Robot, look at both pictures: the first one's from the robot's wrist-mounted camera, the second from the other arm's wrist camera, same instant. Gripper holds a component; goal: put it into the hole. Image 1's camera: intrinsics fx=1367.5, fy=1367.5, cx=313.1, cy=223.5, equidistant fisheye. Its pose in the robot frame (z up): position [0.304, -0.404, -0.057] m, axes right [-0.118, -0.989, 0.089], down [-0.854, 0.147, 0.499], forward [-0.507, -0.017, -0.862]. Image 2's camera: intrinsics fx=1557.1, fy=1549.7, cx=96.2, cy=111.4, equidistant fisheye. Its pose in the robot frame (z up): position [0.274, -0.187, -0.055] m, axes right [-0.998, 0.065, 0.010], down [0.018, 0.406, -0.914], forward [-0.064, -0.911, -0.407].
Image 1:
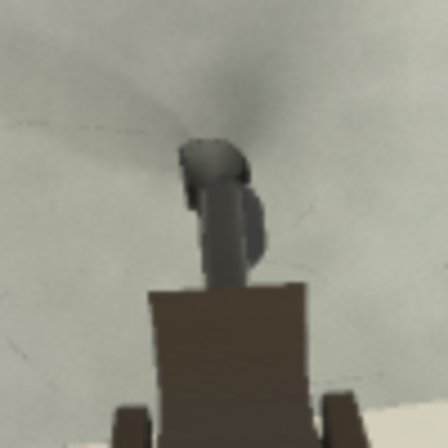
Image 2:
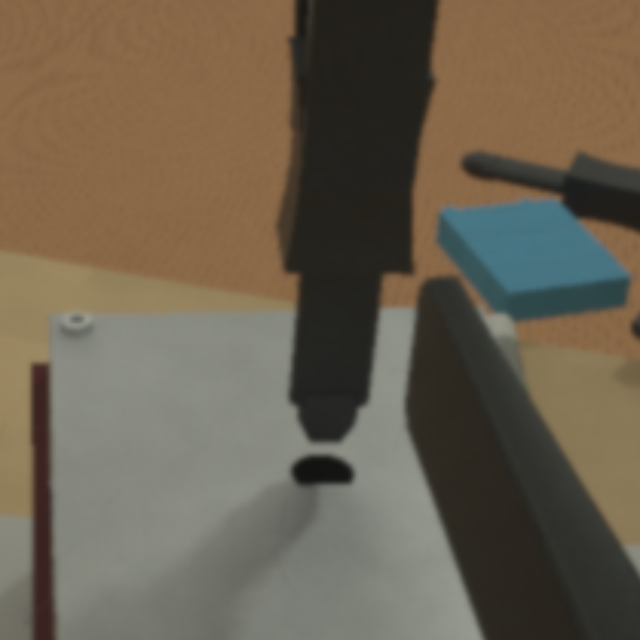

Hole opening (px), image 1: (208, 176)
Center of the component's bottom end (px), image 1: (221, 198)
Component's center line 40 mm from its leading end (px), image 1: (234, 387)
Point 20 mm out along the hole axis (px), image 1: (211, 255)
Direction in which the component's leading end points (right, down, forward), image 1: [-0.09, -0.50, 0.86]
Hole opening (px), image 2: (322, 472)
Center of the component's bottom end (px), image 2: (324, 438)
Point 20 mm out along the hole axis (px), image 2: (333, 376)
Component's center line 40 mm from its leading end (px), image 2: (345, 231)
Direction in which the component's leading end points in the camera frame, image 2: [-0.01, 0.91, 0.41]
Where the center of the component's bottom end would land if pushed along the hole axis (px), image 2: (321, 467)
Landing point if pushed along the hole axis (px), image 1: (220, 175)
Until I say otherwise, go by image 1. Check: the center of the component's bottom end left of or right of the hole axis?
Right
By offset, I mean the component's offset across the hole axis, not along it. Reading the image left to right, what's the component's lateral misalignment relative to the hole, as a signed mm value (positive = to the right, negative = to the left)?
+2 mm
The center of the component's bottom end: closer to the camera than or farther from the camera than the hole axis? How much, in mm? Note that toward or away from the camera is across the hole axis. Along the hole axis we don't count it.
0 mm
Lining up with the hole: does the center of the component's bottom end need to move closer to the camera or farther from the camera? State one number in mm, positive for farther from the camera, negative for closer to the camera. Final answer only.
0
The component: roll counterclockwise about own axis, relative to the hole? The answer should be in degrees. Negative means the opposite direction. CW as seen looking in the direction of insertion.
-4
